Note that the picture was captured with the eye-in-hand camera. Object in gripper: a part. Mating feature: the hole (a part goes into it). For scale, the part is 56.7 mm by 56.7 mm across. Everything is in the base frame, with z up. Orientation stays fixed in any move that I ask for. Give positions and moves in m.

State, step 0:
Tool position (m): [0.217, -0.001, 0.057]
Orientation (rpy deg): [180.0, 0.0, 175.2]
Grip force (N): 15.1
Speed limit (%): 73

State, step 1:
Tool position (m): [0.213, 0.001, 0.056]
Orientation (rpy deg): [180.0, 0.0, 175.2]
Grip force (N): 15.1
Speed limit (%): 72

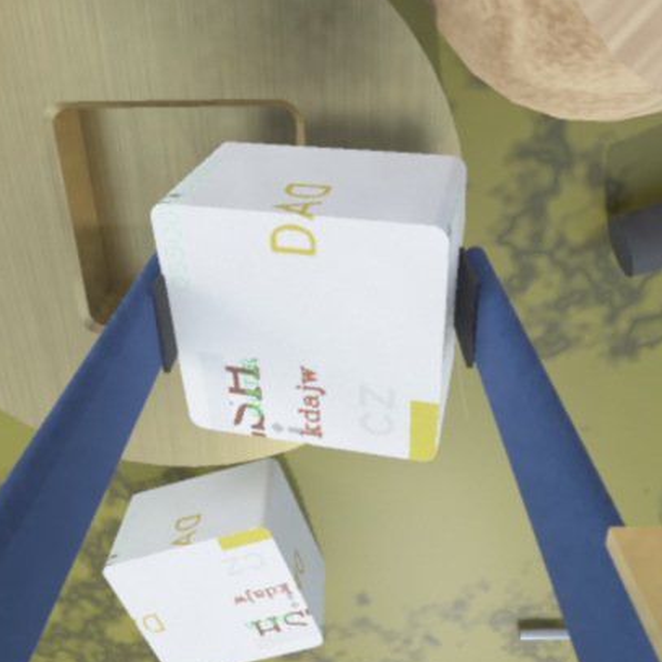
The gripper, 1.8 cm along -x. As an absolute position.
[0.195, 0.001, 0.056]

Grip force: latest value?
15.1 N

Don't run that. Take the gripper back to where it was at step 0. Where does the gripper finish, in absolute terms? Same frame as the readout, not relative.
[0.217, -0.001, 0.057]
